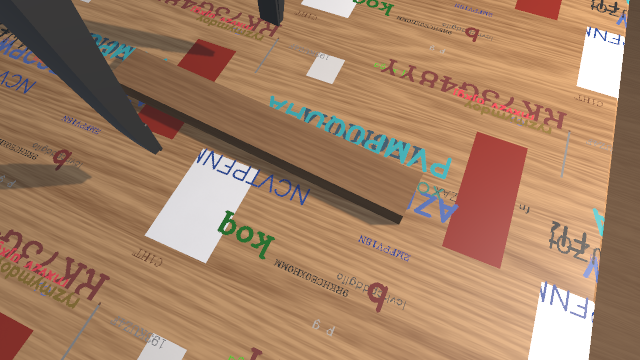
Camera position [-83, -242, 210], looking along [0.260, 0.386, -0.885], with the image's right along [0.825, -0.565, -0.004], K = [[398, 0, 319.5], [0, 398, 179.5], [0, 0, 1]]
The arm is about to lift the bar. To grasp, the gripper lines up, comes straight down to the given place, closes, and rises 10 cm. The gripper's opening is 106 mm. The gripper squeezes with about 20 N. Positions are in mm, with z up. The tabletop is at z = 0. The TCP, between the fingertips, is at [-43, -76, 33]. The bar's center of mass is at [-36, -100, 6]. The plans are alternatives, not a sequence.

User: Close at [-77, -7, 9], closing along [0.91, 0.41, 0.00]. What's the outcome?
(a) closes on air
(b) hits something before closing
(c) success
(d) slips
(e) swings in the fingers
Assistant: c

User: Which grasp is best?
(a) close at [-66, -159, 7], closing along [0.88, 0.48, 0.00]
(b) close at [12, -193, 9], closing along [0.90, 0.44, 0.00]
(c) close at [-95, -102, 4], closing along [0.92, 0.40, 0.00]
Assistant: (b)

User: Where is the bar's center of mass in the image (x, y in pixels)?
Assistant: [255, 127]

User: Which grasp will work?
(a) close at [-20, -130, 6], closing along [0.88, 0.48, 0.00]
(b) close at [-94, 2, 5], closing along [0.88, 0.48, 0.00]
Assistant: (a)

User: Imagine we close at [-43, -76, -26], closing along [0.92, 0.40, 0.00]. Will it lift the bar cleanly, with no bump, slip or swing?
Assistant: No
